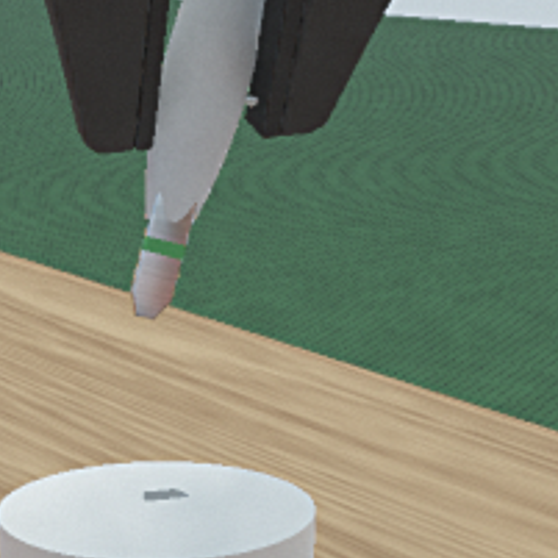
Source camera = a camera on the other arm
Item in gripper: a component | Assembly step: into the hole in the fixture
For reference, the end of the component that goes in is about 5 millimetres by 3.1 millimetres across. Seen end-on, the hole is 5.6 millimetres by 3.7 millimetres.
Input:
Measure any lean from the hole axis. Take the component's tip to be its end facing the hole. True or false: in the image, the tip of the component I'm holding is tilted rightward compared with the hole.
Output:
False
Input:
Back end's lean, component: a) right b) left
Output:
a
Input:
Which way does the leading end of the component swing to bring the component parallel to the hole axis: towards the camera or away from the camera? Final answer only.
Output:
away
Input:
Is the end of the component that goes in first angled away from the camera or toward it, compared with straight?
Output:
toward
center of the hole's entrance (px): (163, 494)
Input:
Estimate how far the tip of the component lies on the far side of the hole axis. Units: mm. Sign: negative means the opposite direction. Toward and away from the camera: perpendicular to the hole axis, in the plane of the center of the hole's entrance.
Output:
-0.6
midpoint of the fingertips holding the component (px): (199, 136)
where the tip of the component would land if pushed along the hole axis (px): (147, 496)
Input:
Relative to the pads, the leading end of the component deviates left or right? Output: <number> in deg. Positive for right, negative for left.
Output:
-19.3
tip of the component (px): (142, 317)
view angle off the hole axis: 71.9°
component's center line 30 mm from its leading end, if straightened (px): (135, 47)
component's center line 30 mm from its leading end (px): (209, 62)
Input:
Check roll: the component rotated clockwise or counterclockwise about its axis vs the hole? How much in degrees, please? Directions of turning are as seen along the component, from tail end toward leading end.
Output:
Hard to tell from this view: somewhere between 4.0° clockwise and 27.0° counterclockwise. I'd look again from closer, or from another side.
